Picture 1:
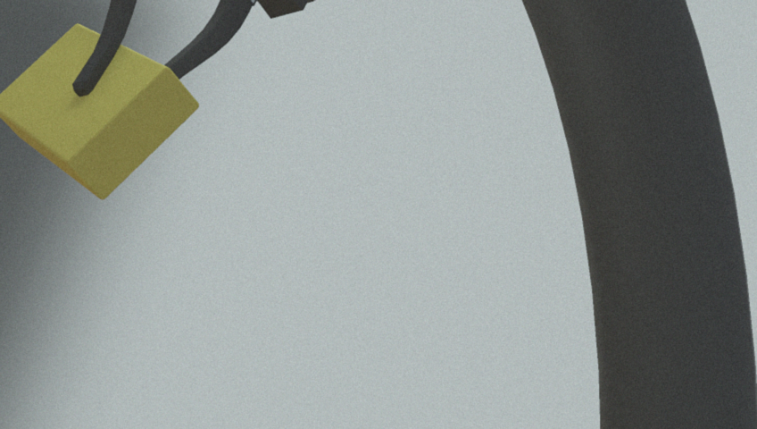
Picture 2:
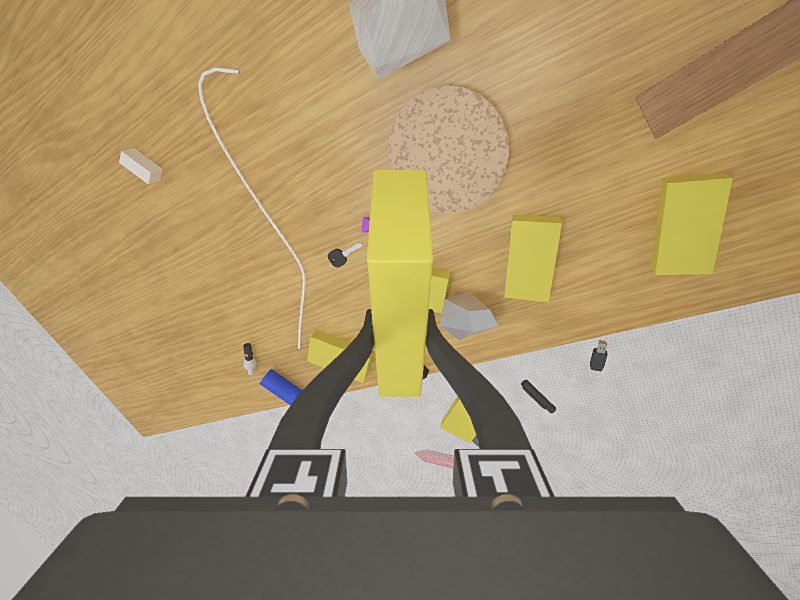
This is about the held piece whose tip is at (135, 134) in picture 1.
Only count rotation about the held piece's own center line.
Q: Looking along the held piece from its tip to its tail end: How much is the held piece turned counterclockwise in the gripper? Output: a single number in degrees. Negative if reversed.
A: 0
